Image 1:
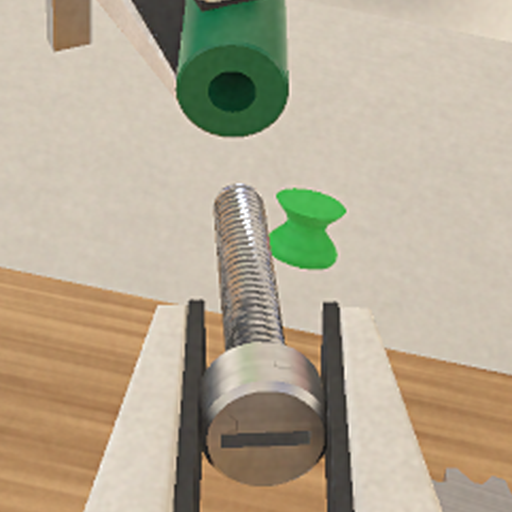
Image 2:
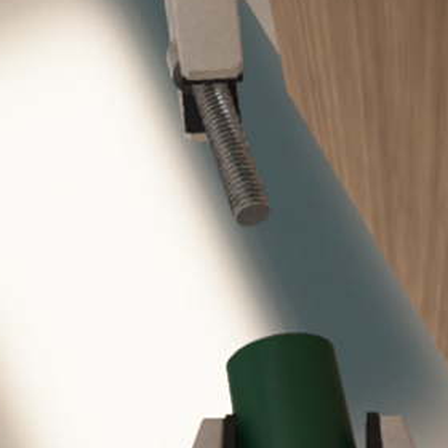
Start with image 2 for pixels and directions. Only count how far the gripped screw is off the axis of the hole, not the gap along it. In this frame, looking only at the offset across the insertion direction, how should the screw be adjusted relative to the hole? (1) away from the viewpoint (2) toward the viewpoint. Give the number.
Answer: 2

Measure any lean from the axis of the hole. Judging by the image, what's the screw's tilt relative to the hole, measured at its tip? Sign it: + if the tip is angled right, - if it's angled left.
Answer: 7°

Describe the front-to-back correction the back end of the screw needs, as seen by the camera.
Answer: Leaning toward the camera

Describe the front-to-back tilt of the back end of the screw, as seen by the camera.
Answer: Leaning away from the camera

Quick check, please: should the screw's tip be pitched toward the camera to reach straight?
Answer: No
